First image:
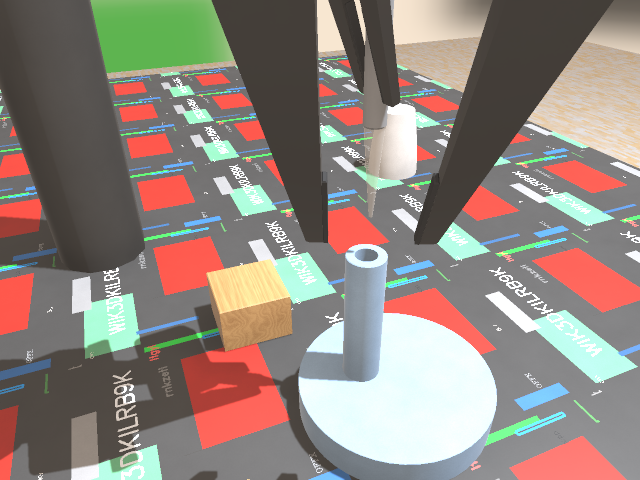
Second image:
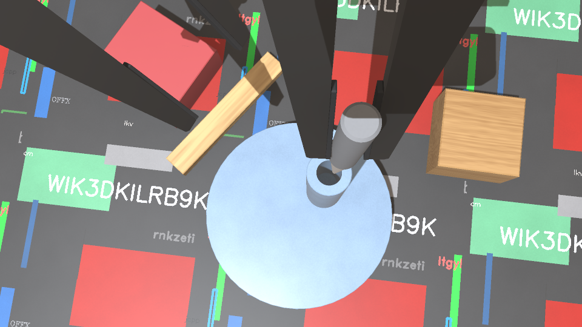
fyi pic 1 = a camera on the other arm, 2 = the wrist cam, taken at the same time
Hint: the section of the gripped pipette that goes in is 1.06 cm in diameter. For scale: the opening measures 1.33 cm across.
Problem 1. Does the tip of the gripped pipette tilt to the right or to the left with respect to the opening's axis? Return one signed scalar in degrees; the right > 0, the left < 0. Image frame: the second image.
-1
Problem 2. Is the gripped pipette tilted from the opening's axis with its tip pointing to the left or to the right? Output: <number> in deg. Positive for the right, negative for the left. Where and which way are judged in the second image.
-1
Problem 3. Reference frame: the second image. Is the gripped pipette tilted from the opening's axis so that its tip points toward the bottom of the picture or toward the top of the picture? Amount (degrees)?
0 deg
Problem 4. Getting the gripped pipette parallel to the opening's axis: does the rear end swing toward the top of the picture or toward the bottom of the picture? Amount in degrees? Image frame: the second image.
0 deg
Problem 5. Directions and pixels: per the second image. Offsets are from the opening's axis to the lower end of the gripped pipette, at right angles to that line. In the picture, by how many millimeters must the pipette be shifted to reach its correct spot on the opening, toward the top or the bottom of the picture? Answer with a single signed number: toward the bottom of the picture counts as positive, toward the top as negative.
-2 mm
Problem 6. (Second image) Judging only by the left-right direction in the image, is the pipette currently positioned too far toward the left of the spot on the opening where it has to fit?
No
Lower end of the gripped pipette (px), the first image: (370, 216)
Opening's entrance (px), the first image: (366, 255)
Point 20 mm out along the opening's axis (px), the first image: (368, 224)
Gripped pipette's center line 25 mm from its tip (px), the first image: (372, 173)
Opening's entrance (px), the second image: (329, 172)
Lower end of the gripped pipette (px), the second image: (334, 171)
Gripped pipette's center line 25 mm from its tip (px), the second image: (338, 163)
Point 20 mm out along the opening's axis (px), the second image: (330, 167)
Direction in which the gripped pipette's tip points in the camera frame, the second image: [0.01, 0.14, 0.99]
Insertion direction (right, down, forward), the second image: [0.03, 0.15, 0.99]
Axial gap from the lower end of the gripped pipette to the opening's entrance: 23 mm
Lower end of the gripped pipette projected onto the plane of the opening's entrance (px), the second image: (332, 177)
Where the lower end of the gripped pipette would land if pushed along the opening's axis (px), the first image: (368, 252)
